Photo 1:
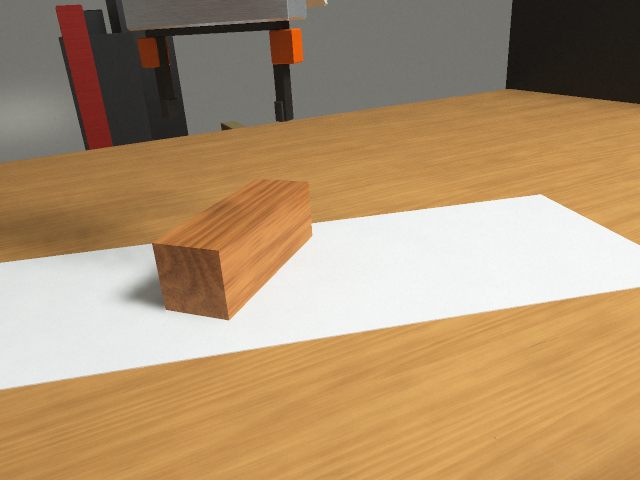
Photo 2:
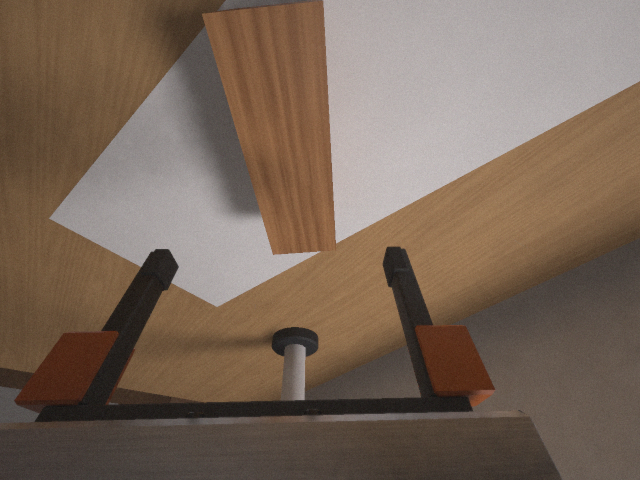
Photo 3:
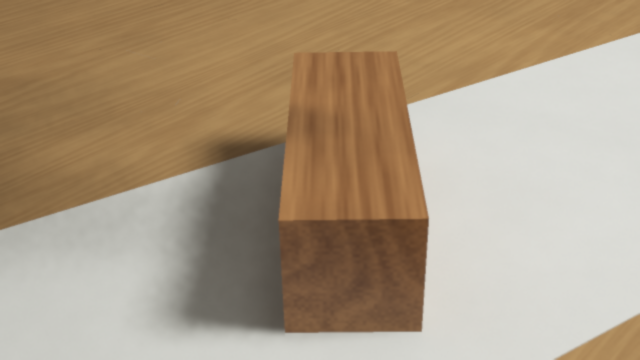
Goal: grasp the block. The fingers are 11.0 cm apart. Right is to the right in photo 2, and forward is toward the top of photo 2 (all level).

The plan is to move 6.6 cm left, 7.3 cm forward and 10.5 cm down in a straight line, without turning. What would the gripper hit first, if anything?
The block
